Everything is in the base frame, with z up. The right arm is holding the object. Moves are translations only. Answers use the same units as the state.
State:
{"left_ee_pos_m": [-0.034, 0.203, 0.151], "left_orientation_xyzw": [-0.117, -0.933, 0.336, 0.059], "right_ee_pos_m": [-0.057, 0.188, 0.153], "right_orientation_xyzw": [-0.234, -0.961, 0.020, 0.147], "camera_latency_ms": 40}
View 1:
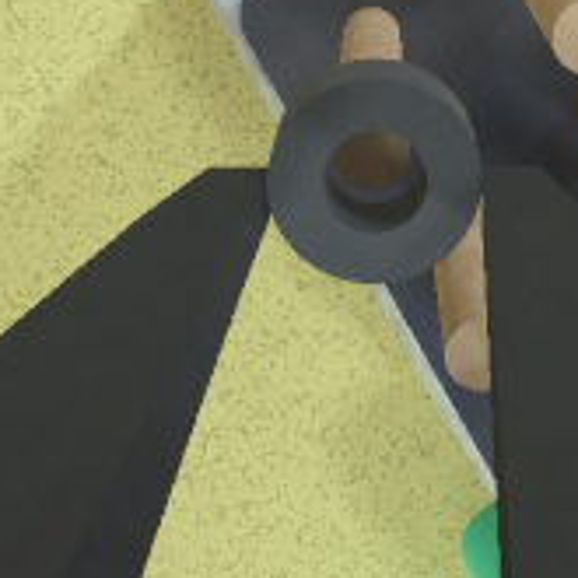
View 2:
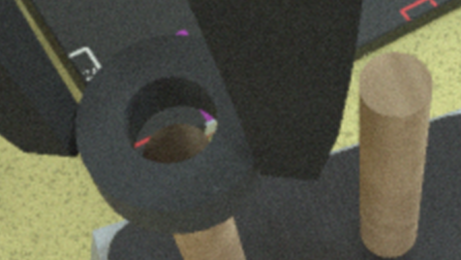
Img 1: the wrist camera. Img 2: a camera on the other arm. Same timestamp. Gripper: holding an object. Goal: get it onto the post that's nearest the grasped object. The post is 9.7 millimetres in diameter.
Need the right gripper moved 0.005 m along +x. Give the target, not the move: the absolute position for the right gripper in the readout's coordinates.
[-0.052, 0.188, 0.153]
